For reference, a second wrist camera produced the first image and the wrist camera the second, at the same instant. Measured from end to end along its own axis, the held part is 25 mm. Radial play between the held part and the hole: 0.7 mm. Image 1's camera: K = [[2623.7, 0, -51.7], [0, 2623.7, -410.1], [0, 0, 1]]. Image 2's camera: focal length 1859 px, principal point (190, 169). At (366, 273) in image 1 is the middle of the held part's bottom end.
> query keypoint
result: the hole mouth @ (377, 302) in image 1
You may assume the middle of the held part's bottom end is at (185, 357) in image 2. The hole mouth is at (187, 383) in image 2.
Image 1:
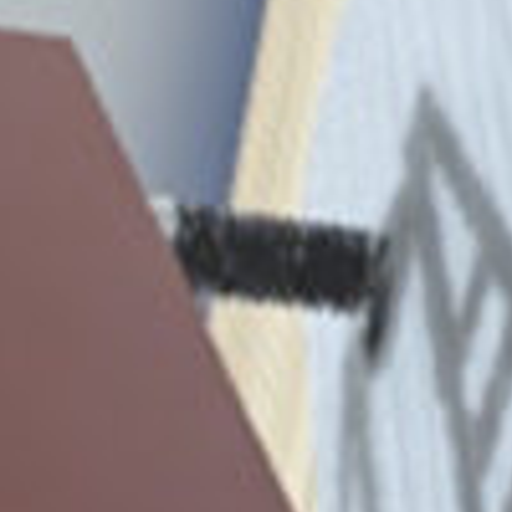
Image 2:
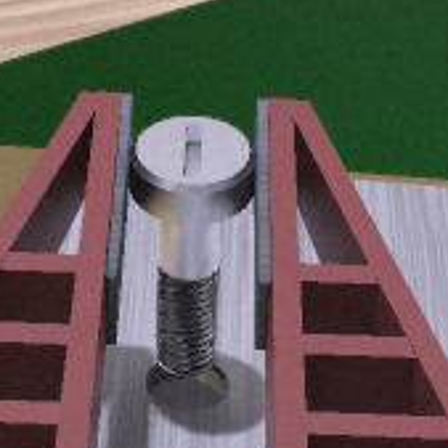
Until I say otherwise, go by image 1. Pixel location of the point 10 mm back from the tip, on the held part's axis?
(205, 251)
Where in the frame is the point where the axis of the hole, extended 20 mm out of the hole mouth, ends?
(51, 233)
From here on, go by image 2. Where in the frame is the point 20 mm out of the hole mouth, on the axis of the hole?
(202, 212)
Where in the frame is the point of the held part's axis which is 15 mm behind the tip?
(189, 238)
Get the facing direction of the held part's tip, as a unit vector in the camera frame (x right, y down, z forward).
[-0.03, 0.79, 0.61]
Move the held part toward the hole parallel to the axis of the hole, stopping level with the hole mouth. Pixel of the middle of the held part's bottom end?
(184, 360)
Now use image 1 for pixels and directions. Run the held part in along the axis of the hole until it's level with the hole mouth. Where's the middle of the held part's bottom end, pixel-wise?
(372, 274)
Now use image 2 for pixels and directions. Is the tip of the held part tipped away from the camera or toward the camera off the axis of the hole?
Away
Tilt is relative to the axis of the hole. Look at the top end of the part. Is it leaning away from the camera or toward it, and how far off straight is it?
Toward the camera, 4 degrees
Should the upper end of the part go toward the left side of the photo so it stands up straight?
No
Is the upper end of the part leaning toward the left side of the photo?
Yes
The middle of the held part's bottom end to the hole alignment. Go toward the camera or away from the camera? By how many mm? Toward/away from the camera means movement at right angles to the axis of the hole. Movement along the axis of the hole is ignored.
3.4 mm toward
